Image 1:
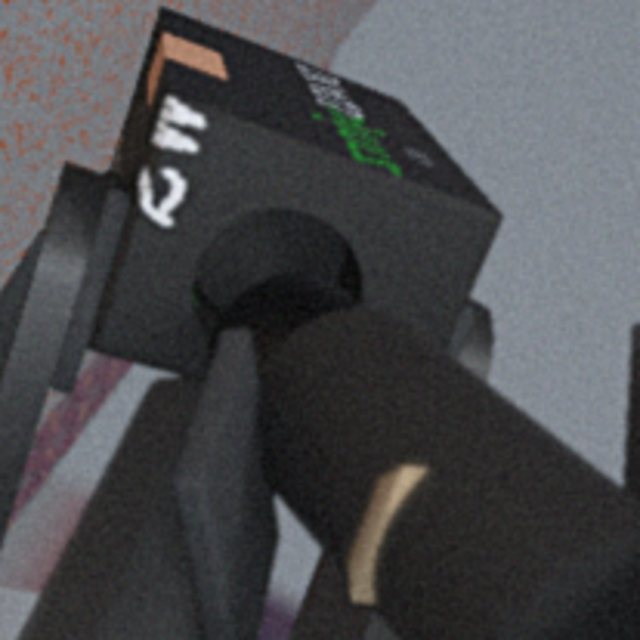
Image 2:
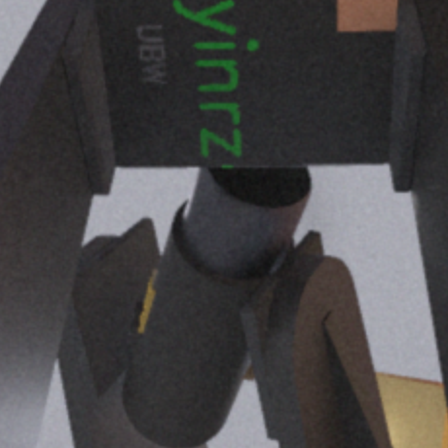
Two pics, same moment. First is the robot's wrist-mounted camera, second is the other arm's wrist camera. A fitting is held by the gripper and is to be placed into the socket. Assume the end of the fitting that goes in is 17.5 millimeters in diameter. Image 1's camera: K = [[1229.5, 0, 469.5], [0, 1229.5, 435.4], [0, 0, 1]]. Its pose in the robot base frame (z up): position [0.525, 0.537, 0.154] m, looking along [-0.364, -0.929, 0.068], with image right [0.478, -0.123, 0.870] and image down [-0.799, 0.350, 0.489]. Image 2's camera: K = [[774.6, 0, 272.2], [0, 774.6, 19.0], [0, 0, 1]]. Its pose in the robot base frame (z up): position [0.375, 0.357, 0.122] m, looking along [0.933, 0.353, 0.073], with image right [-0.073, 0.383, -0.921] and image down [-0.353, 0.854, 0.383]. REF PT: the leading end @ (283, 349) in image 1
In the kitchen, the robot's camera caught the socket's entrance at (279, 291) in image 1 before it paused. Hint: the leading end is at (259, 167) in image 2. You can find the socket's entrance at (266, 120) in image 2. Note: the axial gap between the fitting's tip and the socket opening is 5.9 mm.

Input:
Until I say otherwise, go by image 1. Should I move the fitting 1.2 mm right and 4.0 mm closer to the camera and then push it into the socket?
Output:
Not yet. Tilt the fitting's rear end 17 degrees left and 6 degrees closer to the camera, pivoting on its leading end. Then make that move, and push it straight in.
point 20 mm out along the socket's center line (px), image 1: (300, 365)
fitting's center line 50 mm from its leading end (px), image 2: (184, 373)
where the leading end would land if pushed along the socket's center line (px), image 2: (258, 135)
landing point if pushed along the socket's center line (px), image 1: (277, 328)
